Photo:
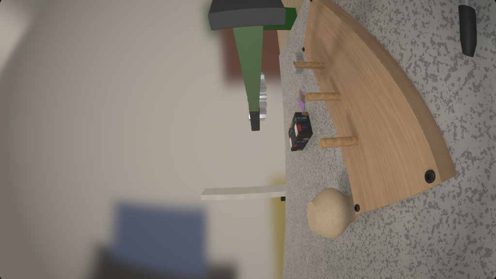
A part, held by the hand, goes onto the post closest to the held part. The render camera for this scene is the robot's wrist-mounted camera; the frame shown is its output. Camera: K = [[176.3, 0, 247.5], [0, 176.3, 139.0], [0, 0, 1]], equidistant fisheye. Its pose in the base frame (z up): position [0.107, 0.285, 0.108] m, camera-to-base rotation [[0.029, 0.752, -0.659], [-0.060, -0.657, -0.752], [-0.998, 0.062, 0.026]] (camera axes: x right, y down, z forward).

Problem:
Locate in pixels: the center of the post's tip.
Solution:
(306, 96)
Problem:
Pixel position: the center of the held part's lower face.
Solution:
(262, 96)
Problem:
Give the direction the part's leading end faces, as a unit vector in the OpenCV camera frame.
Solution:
[1.00, -0.06, 0.05]
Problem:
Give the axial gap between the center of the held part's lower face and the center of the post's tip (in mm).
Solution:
40.6 mm
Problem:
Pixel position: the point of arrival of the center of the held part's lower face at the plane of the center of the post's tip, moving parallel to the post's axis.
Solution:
(305, 94)
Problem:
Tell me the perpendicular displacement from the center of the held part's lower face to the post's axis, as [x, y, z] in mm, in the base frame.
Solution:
[5.2, 1.5, 0.0]
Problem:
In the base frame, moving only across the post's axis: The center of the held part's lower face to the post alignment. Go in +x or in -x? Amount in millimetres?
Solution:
+x, 5.2 mm
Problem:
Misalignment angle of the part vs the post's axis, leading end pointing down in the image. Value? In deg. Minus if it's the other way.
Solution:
1
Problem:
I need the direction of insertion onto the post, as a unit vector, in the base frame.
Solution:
[0.00, 0.00, -1.00]
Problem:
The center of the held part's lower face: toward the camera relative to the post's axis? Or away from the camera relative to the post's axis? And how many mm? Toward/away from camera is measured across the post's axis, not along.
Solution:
Can't tell exactly from this view: probably between 1.0 mm away and 14.0 mm away. A closer look or another angle would help.
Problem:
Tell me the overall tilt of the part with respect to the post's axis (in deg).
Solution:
4°
